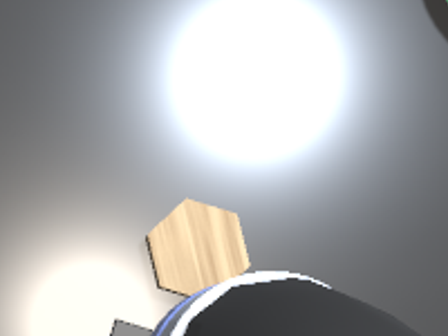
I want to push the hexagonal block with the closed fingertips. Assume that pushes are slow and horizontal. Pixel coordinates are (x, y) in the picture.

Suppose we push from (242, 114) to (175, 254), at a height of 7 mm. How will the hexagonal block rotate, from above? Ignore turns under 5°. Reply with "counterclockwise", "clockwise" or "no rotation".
counterclockwise
